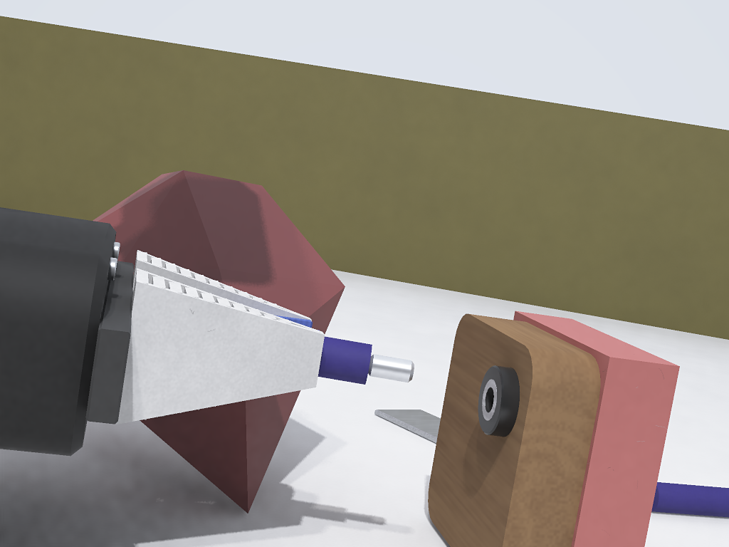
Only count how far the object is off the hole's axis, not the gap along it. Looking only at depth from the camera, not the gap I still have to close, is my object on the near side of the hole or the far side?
It's on the far side.

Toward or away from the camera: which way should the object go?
Toward the camera

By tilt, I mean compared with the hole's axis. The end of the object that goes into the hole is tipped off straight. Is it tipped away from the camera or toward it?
toward

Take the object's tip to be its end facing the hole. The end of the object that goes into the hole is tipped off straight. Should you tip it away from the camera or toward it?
away

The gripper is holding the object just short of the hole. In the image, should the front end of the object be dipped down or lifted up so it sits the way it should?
up

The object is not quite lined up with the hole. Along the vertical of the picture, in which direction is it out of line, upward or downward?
Upward
